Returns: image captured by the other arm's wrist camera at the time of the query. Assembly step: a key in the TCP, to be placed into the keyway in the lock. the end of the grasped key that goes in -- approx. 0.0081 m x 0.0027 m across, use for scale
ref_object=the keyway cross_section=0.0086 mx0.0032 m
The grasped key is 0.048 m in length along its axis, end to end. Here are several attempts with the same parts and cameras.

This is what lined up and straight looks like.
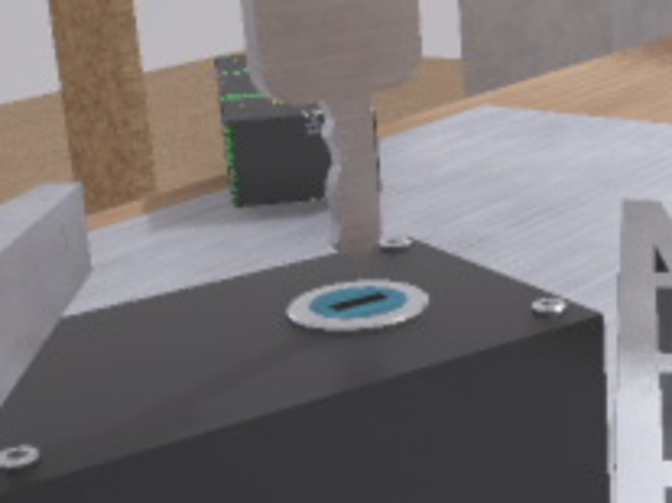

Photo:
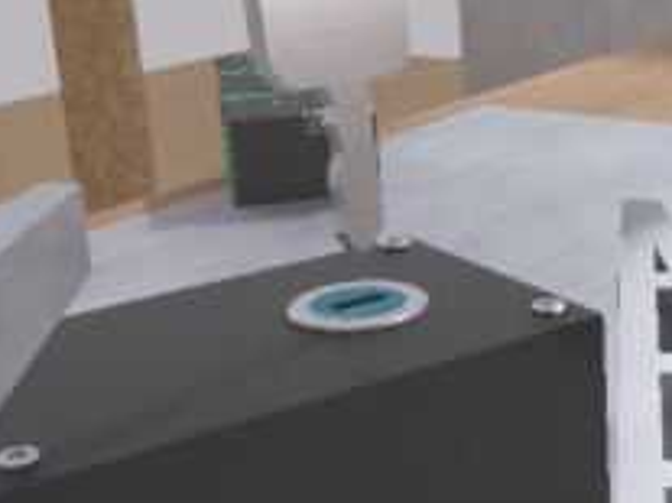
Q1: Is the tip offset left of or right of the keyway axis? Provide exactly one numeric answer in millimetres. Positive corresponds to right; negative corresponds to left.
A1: +0.7
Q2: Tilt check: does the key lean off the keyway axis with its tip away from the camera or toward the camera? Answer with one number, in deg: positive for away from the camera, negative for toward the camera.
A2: -8
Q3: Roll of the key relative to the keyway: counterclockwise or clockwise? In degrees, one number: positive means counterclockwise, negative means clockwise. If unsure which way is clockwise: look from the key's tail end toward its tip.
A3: +10
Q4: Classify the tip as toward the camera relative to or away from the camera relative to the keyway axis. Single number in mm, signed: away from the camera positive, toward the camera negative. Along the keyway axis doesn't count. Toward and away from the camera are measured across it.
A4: -1.4
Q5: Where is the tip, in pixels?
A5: (359, 249)
